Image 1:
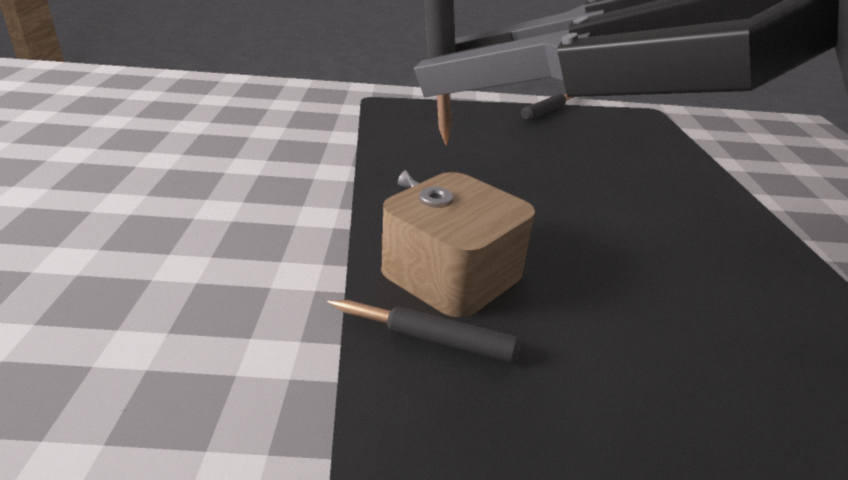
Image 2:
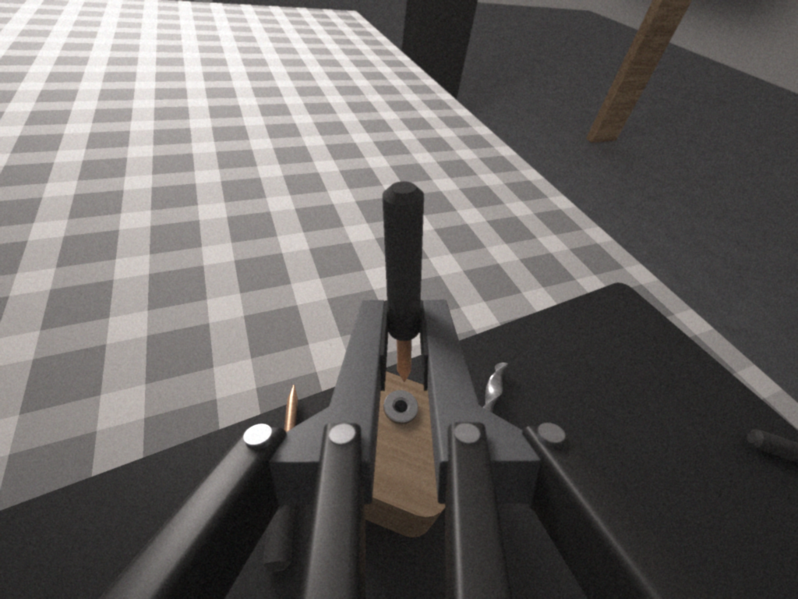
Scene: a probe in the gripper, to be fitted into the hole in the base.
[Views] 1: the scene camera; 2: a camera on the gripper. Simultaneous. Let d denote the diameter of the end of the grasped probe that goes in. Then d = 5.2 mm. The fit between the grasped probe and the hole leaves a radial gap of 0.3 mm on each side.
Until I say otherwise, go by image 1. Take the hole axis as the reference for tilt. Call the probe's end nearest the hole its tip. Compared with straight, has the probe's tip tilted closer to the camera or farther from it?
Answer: Farther from the camera.
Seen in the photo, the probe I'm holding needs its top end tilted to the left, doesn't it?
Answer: No
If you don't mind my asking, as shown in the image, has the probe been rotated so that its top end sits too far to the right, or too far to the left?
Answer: Its top end sits 7.2° too far to the left.
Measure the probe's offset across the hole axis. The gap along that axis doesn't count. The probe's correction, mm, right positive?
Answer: -2.3 mm
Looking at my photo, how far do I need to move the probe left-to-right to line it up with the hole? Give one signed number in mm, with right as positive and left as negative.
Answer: -2.3 mm
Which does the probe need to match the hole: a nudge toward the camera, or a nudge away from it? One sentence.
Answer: It needs a nudge away from the camera.
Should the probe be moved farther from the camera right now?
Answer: Yes
